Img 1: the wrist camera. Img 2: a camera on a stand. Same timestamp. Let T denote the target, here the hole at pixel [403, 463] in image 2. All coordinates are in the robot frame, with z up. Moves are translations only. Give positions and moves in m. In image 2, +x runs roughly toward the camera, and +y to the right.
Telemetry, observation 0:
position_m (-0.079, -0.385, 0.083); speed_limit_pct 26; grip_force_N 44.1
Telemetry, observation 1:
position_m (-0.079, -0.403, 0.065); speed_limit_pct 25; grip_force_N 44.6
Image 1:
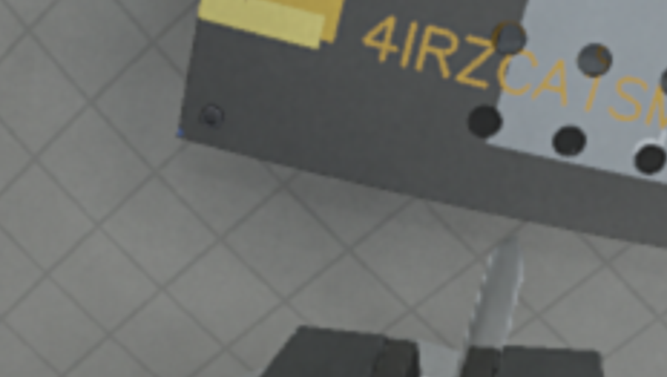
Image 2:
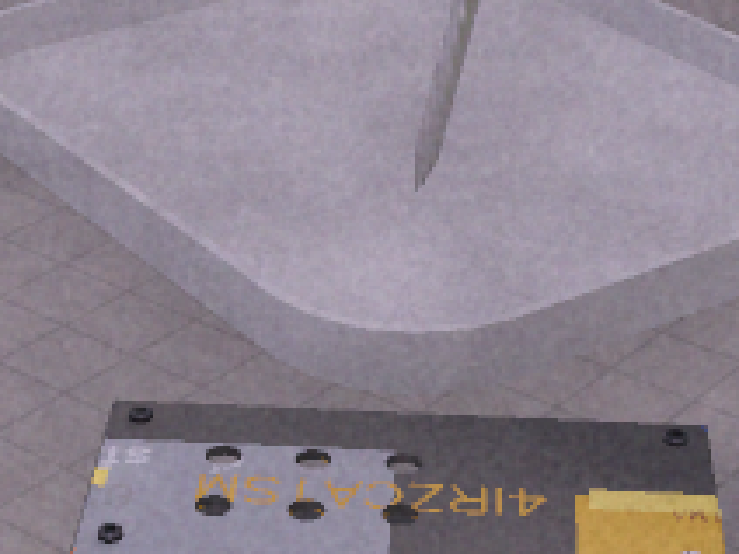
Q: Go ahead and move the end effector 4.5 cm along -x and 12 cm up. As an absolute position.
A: (-0.124, -0.403, 0.185)

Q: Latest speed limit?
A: 25%
